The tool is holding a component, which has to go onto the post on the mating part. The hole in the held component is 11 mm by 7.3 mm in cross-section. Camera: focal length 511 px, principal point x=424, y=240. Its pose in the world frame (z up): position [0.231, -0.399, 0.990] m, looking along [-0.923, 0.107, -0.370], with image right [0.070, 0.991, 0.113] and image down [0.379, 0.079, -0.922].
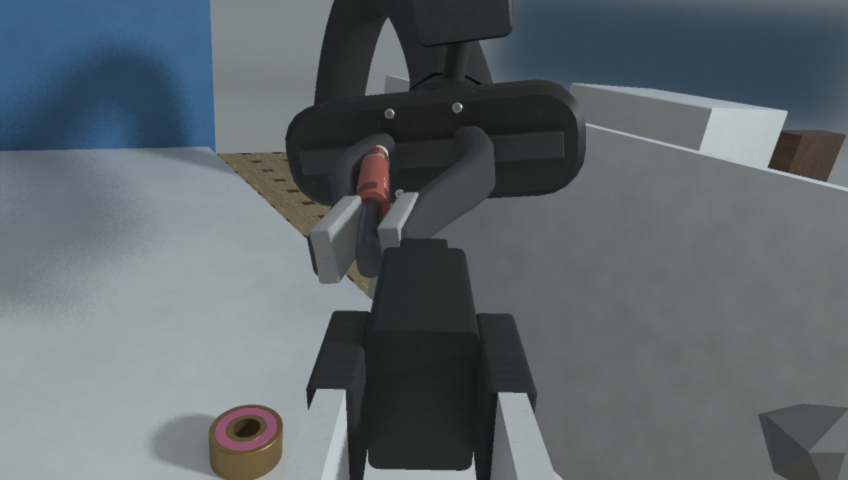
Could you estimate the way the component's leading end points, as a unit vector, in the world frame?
[-1.00, 0.08, 0.00]

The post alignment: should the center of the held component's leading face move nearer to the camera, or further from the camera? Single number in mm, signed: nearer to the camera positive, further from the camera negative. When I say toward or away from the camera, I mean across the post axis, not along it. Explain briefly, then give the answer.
Leading end at x=424, y=265, post at x=368, y=260
Gap along the axis ≈ 3.1 mm
Pushed straight on, it lands at x=423, y=261
Its miss has a component of 3.7 px further from the camera
Scale that way ≈ 3.44 px/mm
Offset = 3.7 / 3.44 = 1.1 mm
Final answer: 1.1

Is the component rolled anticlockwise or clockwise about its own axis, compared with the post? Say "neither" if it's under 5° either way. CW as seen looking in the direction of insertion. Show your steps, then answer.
Across its leading end, its midline runs from x=401, y=265 to x=446, y=266
Matched to the post, that would run from x=401, y=267 to x=446, y=263
So it's rolled about 7° clockwise
Final answer: clockwise

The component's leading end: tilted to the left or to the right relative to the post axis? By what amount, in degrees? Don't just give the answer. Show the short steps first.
Leading end at x=424, y=265
50 mm back along its center line: x=421, y=386
If it were straight, that would be at x=444, y=384
The difference has a component of 23.2 px to the left
At about 5.82 px/mm, that's 23.2 / 5.82 = 4.0 mm
Its tail end leans asin(4.0 / 50) = 5° that way, so its leading end points to the right
Final answer: 5° right

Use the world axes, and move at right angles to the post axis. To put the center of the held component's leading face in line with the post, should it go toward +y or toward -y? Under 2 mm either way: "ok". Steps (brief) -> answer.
Move to the right ≈ -14.4 mm, along [0.00, 0.99, 0.14]
Move further from the camera ≈ -1.1 mm, along [0.02, 0.14, -0.99]
y: -14.4 × 0.99 + -1.1 × 0.14 = -14.4 mm
Final answer: -y

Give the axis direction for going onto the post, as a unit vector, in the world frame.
[-1.00, 0.00, -0.02]

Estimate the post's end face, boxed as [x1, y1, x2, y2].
[355, 241, 382, 278]

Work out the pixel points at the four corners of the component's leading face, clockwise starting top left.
x=401, y=237, x=447, y=238, x=445, y=292, x=401, y=291

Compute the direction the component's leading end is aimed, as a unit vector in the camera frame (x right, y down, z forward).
[0.01, -0.37, 0.93]

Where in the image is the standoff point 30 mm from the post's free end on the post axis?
x=364, y=317

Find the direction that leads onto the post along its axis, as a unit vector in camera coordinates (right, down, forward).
[-0.07, -0.36, 0.93]

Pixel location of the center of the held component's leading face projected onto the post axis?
x=368, y=264
